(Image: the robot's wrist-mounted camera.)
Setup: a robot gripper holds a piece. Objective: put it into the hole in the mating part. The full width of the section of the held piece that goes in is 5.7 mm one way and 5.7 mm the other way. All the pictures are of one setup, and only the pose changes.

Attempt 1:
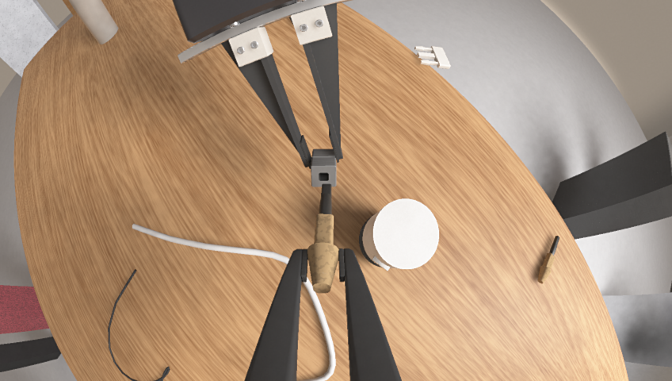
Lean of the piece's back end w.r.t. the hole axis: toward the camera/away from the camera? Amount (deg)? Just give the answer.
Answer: Away, 2°
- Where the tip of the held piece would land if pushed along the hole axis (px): [326, 178]
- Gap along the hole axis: 0.98 cm

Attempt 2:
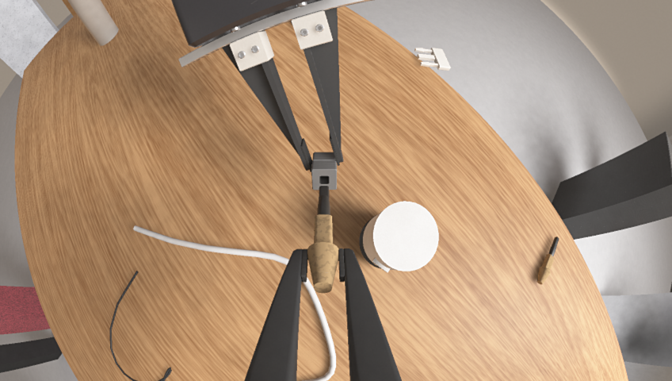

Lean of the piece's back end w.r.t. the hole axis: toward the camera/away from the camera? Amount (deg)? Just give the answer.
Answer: 0°
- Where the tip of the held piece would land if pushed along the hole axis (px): [324, 180]
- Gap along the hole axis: 0.99 cm

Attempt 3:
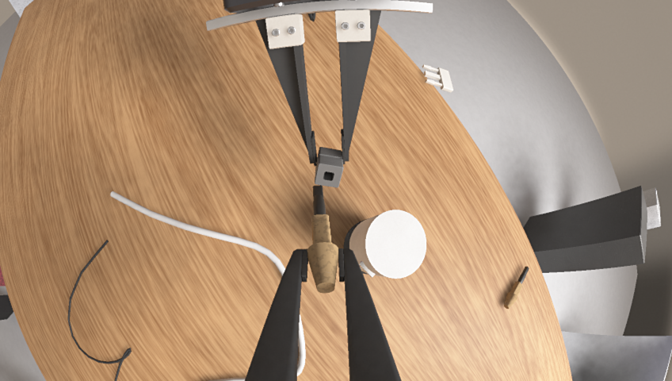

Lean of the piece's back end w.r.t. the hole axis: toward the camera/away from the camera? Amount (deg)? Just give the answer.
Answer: 0°
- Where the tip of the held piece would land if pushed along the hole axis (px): [318, 179]
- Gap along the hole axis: 0.96 cm

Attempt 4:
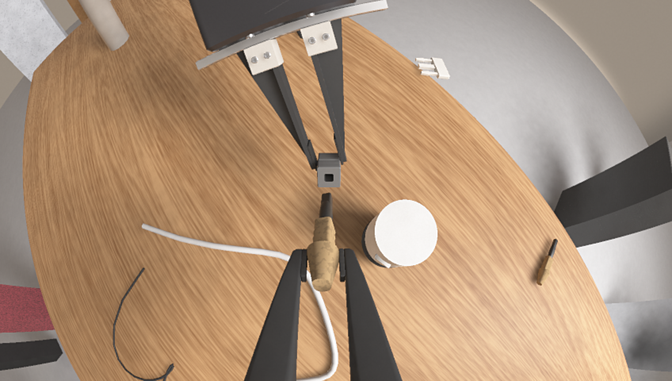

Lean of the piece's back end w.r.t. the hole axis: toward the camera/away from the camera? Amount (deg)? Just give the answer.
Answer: Toward, 3°
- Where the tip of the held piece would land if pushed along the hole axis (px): [327, 179]
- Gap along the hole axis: 2.01 cm

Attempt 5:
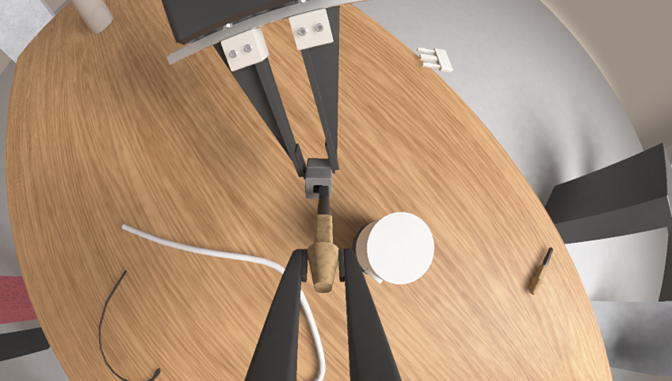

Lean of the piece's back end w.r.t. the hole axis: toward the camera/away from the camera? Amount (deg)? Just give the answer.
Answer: Toward, 2°
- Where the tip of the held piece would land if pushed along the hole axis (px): [324, 189]
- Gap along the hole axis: 0.02 cm

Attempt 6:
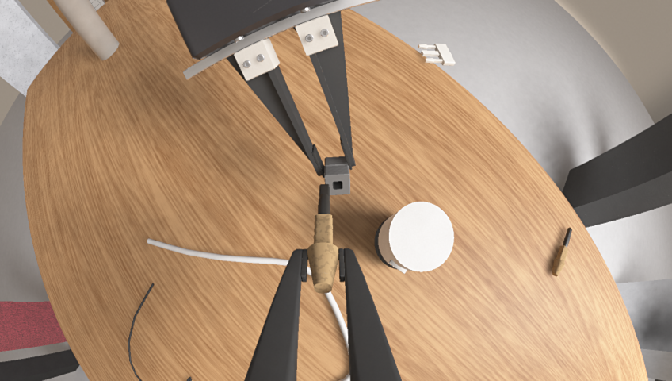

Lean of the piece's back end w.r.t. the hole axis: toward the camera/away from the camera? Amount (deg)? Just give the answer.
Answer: Away, 2°
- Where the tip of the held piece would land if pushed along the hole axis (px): [324, 180]
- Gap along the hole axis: 0.74 cm

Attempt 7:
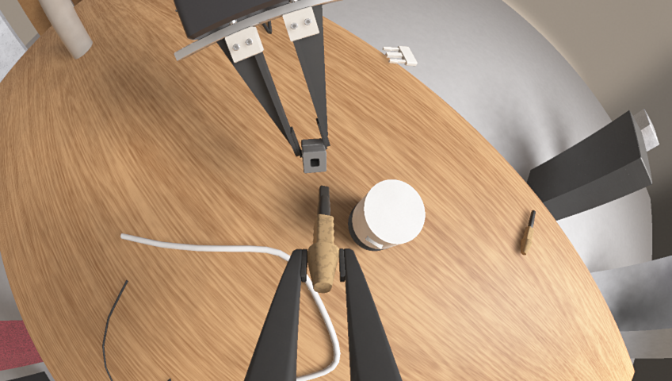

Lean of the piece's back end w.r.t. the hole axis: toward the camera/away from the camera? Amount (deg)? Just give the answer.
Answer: Away, 1°
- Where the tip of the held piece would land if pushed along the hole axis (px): [319, 169]
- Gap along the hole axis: 2.48 cm

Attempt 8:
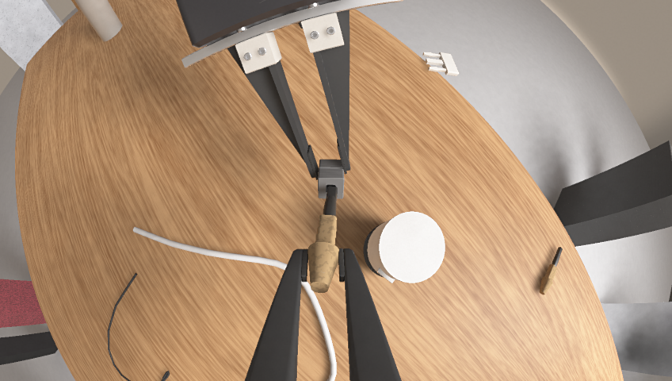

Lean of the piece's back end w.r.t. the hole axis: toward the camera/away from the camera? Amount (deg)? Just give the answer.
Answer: 0°
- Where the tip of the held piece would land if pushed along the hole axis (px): [332, 187]
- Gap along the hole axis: 0.28 cm
